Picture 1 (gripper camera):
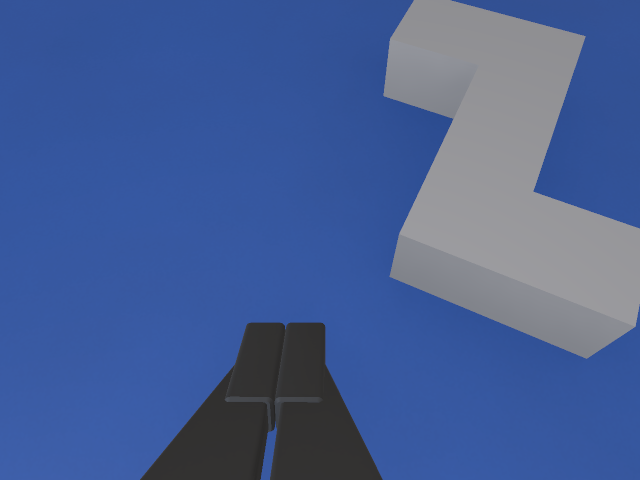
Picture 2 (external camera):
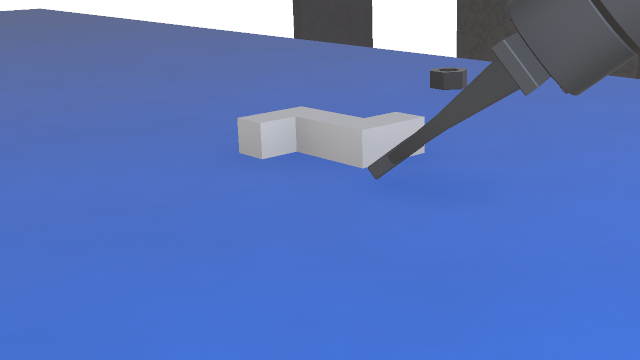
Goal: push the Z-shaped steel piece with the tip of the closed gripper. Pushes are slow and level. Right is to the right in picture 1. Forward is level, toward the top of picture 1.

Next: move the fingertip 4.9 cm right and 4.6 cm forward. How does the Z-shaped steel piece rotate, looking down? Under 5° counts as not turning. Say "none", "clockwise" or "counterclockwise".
counterclockwise
